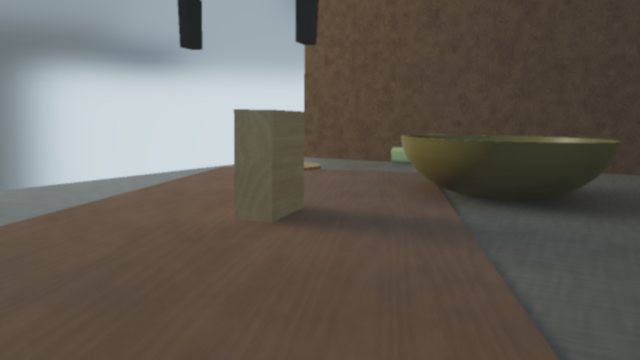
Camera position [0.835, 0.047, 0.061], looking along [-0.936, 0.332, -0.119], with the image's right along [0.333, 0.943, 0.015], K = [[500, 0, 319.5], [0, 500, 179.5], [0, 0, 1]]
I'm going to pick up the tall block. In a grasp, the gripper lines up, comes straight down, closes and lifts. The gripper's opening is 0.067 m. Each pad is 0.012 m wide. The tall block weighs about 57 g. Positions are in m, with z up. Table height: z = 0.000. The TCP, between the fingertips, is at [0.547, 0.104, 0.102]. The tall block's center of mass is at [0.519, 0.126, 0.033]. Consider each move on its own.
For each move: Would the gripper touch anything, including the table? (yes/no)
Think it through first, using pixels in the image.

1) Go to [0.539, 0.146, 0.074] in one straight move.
Path of the gripper's tip: [245, 45] to [311, 98]
Height above the table: 0.102 m to 0.074 m
Nothing is in the way.
Answer: no

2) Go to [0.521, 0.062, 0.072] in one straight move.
Path of the gripper's tip: [245, 45] to [166, 100]
Height above the table: 0.102 m to 0.072 m
Nothing is in the way.
Answer: no

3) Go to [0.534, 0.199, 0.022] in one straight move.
Path of the gripper's tip: [245, 45] to [381, 179]
Height above the table: 0.102 m to 0.022 m
After 0.056 m, a finger hits the tall block at [259, 110].
Answer: yes
